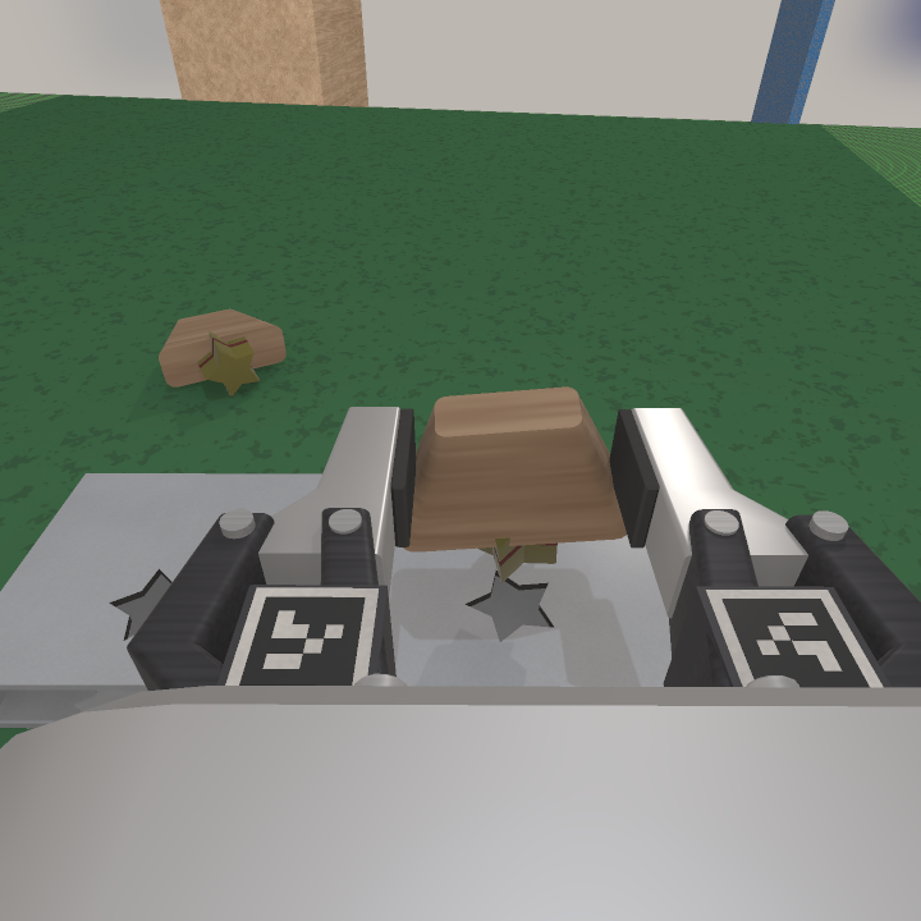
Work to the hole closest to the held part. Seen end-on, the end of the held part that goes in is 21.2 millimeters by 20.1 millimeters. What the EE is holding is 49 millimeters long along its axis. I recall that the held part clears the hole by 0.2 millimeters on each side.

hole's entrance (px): (512, 604)
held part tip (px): (513, 541)
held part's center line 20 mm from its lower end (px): (511, 497)
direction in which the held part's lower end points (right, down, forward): [0.09, 0.55, 0.83]
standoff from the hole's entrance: 15.2 mm
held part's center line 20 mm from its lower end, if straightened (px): (518, 474)
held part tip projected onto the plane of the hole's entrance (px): (510, 585)
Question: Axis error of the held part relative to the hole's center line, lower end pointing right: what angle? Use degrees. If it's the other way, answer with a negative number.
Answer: 3
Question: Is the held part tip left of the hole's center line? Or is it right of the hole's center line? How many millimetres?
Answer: 0.9 mm left
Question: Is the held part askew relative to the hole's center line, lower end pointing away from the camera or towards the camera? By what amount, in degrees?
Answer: 19° away
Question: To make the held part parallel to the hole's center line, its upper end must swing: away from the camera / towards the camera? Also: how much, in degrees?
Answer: 19° away
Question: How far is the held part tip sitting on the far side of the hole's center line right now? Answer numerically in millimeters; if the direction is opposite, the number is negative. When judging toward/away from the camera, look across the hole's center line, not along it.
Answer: 5.8
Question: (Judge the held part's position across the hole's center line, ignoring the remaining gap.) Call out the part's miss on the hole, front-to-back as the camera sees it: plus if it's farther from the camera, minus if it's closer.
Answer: +5.8 mm
